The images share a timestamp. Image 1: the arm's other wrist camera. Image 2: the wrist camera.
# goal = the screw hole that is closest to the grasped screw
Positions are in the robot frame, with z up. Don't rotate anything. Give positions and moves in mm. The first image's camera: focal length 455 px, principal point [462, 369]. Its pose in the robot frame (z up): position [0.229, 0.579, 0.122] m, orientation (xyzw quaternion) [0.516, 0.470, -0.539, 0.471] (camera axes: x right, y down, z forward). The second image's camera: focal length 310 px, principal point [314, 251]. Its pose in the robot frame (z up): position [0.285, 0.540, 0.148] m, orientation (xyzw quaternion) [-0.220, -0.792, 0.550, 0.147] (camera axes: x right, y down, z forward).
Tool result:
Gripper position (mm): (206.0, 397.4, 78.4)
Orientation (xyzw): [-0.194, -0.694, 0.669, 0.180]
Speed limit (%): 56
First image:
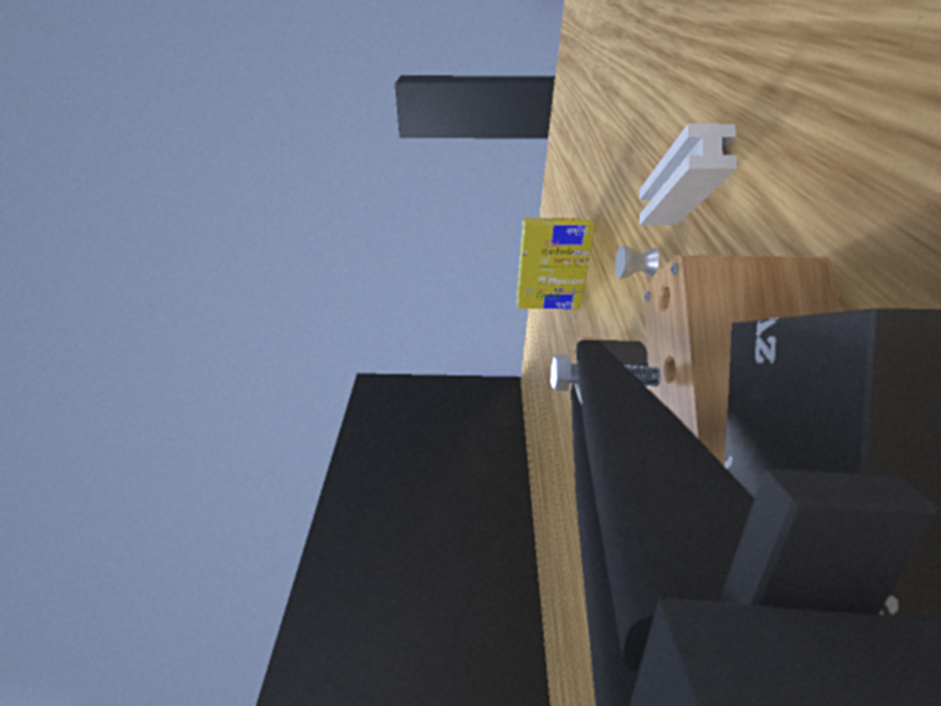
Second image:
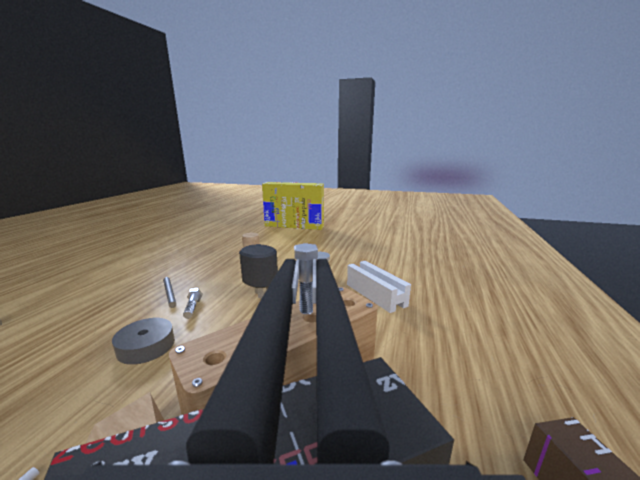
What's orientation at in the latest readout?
[-0.194, -0.694, 0.669, 0.180]
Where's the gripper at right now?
(206.0, 397.4, 78.4)
